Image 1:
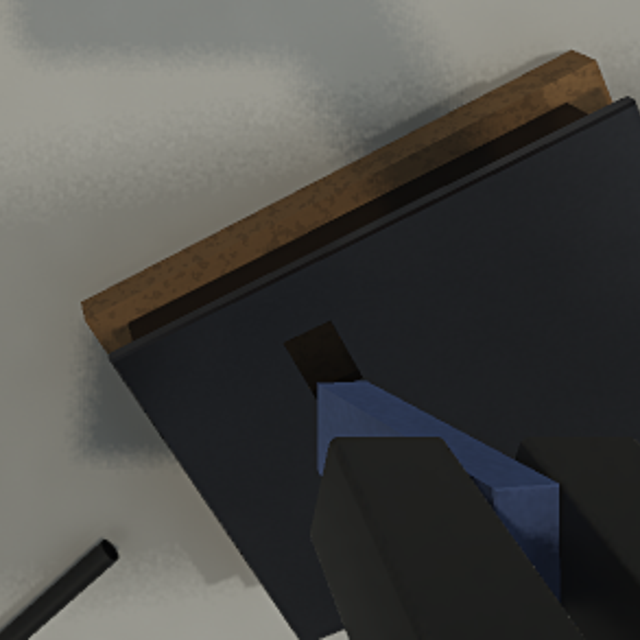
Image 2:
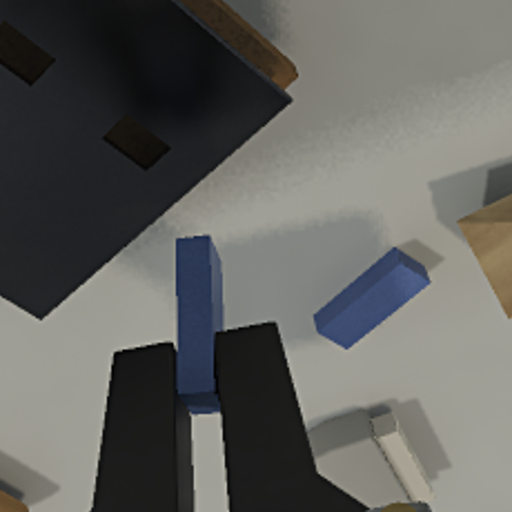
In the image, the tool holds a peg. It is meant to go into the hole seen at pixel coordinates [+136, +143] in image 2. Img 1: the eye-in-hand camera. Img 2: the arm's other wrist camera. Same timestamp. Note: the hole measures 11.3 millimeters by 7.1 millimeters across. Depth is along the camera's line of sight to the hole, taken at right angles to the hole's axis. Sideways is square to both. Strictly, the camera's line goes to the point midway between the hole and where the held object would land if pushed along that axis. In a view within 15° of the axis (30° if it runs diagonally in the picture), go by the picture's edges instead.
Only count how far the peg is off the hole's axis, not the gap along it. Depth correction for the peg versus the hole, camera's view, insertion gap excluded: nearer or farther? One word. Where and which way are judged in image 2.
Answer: nearer
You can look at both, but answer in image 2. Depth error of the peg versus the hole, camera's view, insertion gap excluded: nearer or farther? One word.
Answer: farther
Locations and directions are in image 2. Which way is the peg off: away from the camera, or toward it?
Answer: away
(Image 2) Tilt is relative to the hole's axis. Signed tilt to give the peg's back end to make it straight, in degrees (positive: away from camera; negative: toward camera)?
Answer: -21°
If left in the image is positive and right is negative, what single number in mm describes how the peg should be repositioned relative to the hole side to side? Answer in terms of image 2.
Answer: +9.8 mm
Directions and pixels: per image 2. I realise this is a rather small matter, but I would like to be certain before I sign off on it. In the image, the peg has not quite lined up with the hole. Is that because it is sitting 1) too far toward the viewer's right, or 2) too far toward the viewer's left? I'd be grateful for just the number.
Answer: 1
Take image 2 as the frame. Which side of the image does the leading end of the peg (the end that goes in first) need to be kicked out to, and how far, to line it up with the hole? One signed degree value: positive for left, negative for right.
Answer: 3°
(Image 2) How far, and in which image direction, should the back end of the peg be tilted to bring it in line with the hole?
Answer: 3° to the right
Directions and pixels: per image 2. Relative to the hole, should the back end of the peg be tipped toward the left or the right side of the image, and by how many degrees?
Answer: Toward the right side, 3 degrees
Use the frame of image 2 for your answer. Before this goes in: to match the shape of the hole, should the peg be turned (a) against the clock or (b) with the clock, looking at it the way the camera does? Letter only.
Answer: a
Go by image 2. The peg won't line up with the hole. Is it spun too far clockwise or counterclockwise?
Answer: It's spun 32° too far clockwise.
